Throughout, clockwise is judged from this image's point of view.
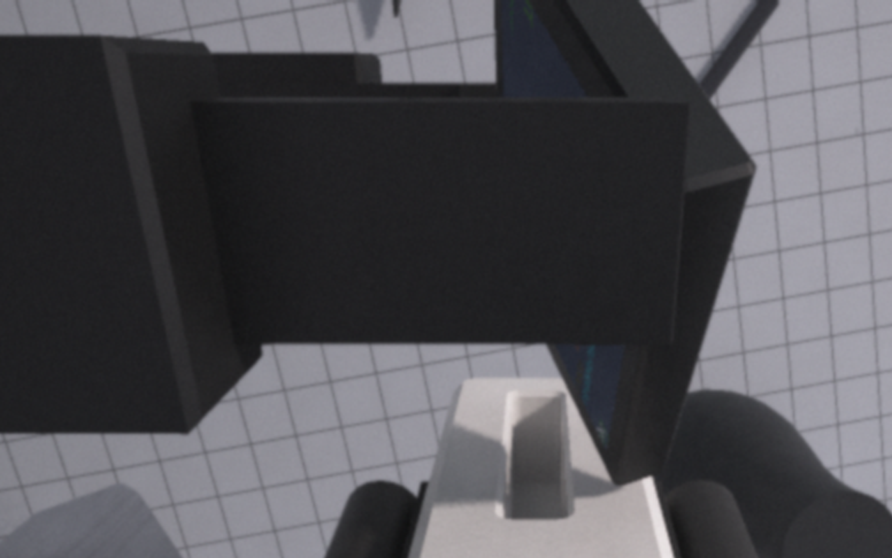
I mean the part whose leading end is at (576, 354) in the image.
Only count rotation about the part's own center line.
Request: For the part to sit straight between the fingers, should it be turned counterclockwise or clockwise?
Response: clockwise
